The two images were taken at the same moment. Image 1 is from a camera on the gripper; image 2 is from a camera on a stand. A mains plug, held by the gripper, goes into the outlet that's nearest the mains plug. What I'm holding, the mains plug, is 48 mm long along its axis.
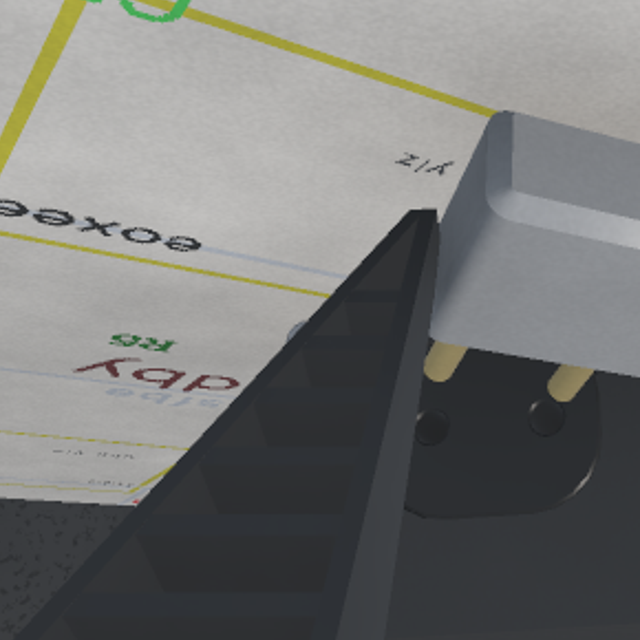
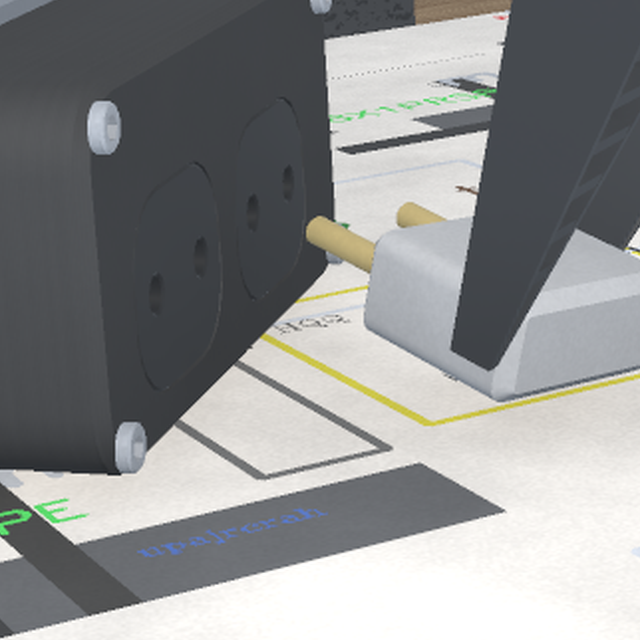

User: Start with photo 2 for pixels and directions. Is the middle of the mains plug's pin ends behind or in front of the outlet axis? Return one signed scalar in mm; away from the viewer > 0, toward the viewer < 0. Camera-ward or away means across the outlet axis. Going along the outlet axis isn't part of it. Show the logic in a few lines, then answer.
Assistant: Photo 2: tip at (360, 221), outlet at (271, 198)
Photo 1: tip at (499, 380), outlet at (488, 422)
Let g be the gap along the axis, d the offset away from photo 2's camera, and s the offset downward in photo 2
s ≈ 3.4 mm
In photo 2 it looks 13.7 mm out along the axis: 0.95 g + 0.3 d = 13.7
In photo 1 it looks 3.0 mm out along the axis: 0.33 g + 0.81 d + 0.48 s = 3.0
Solving: g = 15.9 mm, d = -4.8 mm
Answer: -4.8
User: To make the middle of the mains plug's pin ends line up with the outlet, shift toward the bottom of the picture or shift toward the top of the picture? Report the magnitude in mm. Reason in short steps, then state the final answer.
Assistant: Tip at (360, 221), outlet at (271, 198)
Gap along the axis ≈ 16.0 mm
Pushed straight in, it lands at (261, 219)
Its miss has a component of 21.6 px toward the bottom of the picture
Scale that way ≈ 6.34 px/mm
Offset = 21.6 / 6.34 = 3.4 mm
Answer: 3.4 mm up
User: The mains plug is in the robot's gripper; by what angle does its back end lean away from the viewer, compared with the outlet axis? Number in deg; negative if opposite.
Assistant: -29
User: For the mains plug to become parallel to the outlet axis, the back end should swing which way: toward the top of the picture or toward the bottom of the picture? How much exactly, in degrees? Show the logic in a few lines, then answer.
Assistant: Tip at (360, 221)
30 mm back along its center line: (499, 292)
If it were straight, that would be at (553, 223)
The difference has a component of 67.8 px toward the bottom of the picture
At about 6.76 px/mm, that's 67.8 / 6.76 = 10.0 mm
Its back end leans asin(10.0 / 30) = 19° that way, so its tip points toward the top of the picture
Answer: 19 deg up
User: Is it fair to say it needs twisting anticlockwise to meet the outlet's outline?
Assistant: Yes
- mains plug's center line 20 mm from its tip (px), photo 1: (547, 309)
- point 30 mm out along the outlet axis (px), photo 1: (434, 370)
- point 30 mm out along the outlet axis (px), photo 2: (457, 200)
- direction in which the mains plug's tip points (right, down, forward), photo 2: [-0.62, -0.32, 0.72]
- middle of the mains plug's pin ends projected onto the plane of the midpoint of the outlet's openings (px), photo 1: (522, 406)
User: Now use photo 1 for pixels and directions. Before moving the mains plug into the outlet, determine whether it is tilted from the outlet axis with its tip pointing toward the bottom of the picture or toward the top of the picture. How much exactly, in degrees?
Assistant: 13 deg down
